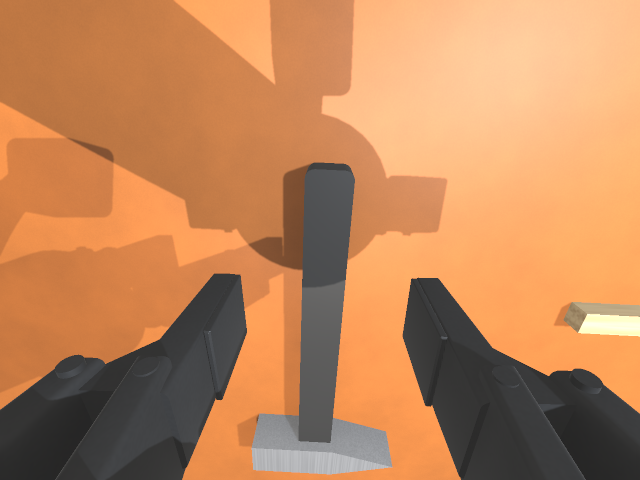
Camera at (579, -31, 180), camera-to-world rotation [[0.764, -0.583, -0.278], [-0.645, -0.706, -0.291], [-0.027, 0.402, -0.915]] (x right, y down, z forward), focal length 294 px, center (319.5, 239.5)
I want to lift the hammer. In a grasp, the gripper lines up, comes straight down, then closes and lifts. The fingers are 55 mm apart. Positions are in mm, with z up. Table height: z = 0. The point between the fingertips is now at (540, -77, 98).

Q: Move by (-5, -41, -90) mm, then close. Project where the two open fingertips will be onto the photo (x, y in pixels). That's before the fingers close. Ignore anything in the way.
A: (318, 266) and (401, 268)

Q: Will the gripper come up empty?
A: Yes.

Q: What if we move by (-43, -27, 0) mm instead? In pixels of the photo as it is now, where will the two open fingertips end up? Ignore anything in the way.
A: (218, 401) and (352, 405)

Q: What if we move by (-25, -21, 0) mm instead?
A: (238, 372) and (381, 376)

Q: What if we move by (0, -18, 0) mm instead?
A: (279, 335) and (433, 339)
